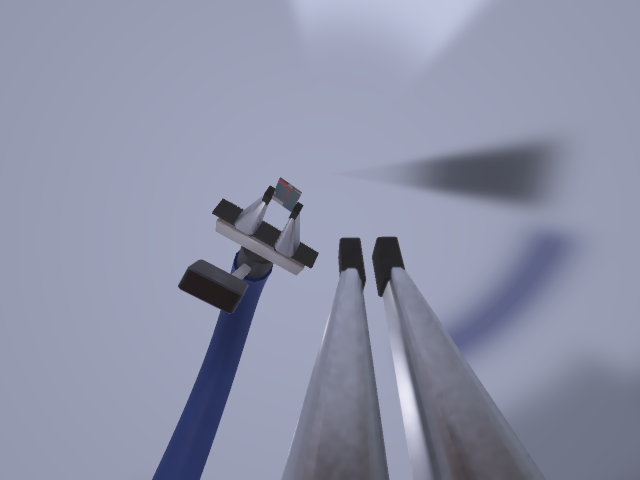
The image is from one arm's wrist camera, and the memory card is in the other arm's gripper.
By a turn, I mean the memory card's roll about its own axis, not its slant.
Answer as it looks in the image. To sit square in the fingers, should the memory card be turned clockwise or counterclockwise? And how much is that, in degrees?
6° counterclockwise

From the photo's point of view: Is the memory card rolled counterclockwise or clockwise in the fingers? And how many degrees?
6° clockwise

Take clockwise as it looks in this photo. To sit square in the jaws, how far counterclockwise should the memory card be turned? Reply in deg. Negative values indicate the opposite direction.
6
